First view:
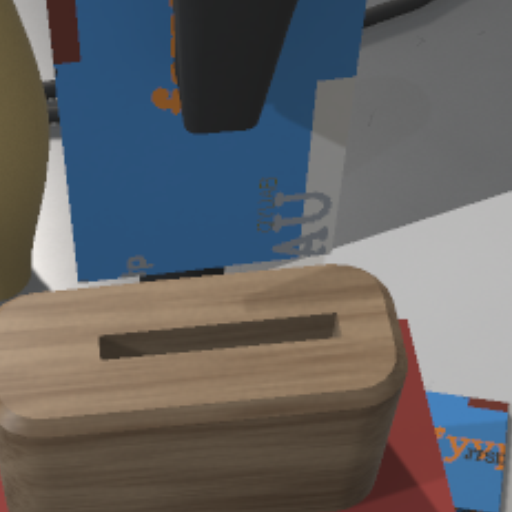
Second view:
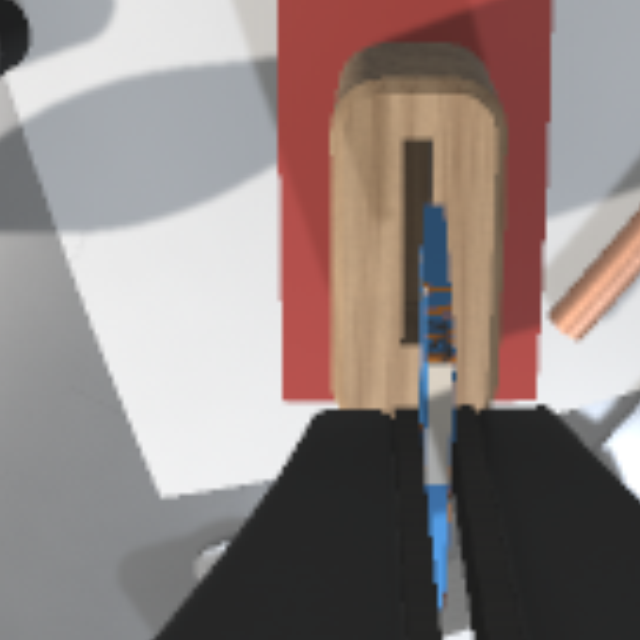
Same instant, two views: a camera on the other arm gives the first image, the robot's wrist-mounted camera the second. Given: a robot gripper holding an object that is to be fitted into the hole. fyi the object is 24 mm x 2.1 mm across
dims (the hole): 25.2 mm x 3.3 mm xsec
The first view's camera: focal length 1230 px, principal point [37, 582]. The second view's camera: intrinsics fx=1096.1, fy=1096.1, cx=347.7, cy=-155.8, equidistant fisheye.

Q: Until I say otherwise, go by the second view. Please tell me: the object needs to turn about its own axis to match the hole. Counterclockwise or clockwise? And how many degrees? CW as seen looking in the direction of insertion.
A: 0°

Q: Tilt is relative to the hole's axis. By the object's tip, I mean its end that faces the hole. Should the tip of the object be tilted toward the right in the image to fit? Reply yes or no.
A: no

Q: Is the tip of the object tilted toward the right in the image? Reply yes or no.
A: yes

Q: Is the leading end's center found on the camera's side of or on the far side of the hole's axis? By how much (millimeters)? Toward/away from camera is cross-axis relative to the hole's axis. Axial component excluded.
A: Far side, 2 mm

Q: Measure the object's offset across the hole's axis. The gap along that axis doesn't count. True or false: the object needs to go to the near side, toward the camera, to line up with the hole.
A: True

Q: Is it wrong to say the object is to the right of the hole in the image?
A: No

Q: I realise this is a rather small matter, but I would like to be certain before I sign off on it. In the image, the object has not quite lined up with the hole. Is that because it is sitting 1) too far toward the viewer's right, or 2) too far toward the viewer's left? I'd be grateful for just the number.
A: 1

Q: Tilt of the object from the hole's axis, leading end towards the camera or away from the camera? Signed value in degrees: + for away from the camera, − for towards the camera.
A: -1

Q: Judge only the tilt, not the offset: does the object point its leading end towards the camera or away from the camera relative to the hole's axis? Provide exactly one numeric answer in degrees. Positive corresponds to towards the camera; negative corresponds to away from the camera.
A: +1
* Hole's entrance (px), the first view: [218, 336]
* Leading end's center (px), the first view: [202, 262]
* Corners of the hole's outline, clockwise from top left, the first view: [98, 335], [336, 312], [342, 337], [100, 360]
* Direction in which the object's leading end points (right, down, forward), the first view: [0.11, 0.49, 0.87]
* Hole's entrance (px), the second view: [417, 246]
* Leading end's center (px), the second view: [431, 312]
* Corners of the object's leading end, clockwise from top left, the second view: [423, 203], [444, 203], [439, 412], [418, 412]
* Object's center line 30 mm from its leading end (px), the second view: [436, 481]
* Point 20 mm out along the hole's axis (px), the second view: [422, 323]
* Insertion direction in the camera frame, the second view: [0.03, -0.01, 1.00]
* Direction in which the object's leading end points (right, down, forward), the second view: [0.06, -0.04, 1.00]
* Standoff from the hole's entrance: 13 mm
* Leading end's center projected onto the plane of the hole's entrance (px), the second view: [427, 265]
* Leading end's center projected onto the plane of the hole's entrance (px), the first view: [198, 347]
